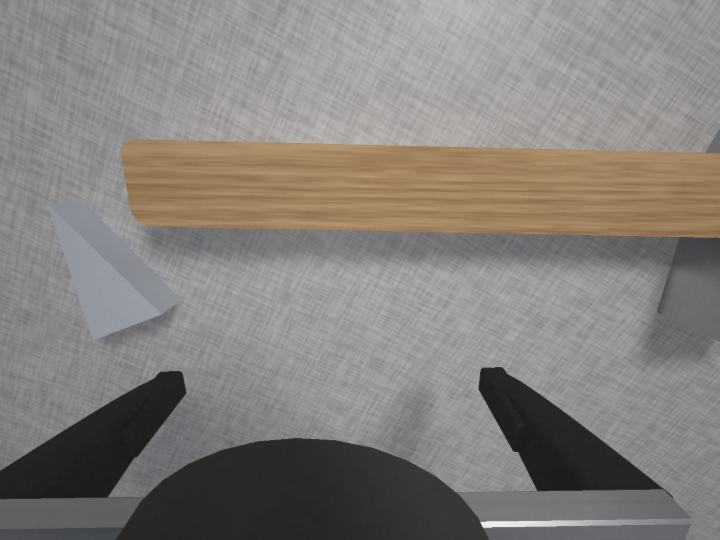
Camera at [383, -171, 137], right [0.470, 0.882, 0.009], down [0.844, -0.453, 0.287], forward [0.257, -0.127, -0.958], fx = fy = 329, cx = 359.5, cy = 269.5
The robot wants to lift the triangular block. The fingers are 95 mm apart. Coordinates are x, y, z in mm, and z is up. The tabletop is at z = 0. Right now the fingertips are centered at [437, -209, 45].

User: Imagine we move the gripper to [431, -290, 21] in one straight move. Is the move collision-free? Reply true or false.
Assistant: true

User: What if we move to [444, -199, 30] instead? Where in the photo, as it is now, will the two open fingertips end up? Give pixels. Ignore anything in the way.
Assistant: [239, 362] and [497, 359]
